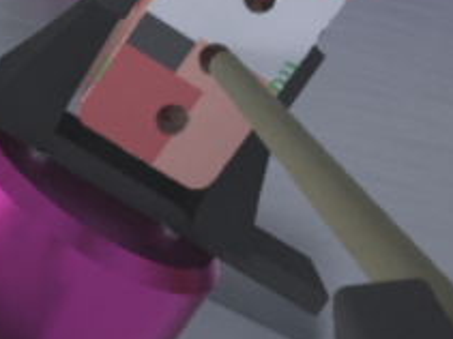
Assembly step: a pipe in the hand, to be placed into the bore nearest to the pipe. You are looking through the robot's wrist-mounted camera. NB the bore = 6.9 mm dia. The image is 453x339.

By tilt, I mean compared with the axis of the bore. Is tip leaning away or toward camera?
away

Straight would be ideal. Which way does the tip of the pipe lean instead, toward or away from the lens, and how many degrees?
Away from the lens, 3.6°

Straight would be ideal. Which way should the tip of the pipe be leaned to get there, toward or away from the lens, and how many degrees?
Toward the lens, 3.6°

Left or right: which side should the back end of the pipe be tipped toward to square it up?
Left

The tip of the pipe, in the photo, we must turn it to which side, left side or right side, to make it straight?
right

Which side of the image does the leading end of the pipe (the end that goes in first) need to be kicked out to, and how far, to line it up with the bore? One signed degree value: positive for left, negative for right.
-6.2°

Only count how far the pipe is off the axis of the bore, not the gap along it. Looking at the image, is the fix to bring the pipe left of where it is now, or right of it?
The fix is to bring it left.
